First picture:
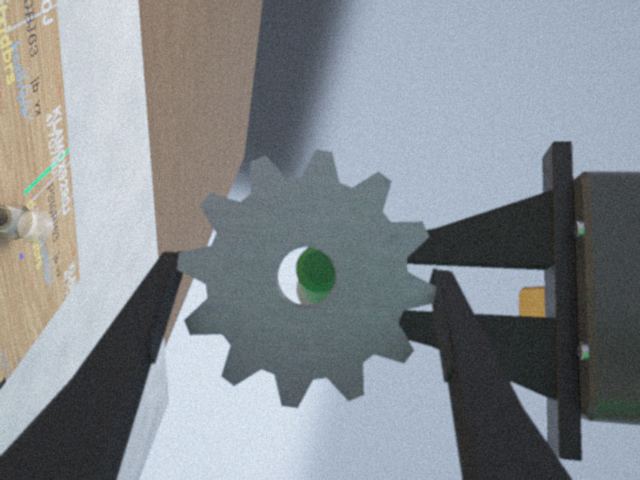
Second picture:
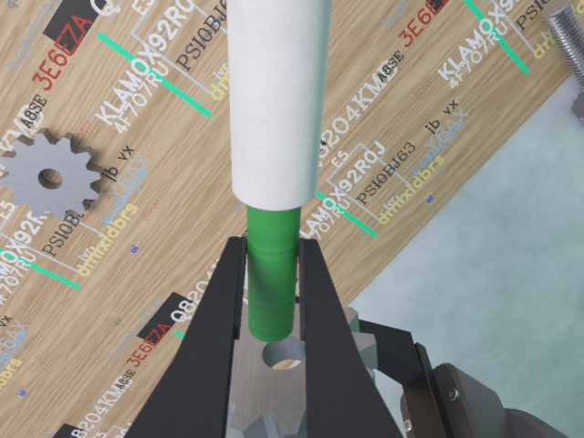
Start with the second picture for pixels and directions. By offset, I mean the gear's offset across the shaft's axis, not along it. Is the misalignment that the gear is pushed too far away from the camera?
Yes
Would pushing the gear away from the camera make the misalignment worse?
Yes
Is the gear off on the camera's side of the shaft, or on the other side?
the other side
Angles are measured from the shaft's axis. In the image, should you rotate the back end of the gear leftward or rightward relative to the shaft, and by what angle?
Leftward, 10°
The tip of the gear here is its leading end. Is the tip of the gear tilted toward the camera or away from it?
away
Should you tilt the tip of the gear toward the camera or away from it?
toward
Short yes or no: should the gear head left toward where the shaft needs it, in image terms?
Yes
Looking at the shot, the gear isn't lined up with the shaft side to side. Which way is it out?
Right
